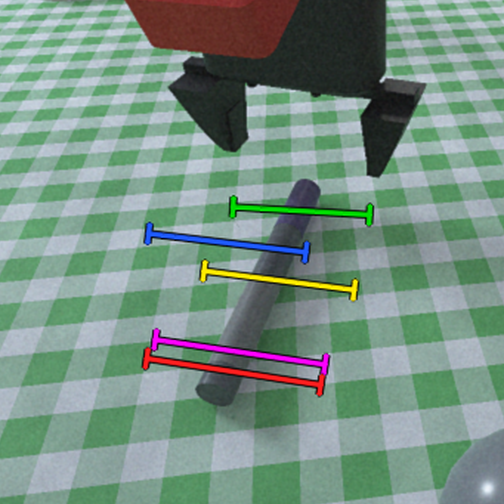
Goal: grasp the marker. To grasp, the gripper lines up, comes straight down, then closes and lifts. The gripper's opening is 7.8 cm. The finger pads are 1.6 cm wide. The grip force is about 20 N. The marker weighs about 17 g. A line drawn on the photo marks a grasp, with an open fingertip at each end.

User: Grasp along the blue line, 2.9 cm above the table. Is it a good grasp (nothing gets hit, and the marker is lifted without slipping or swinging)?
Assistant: No
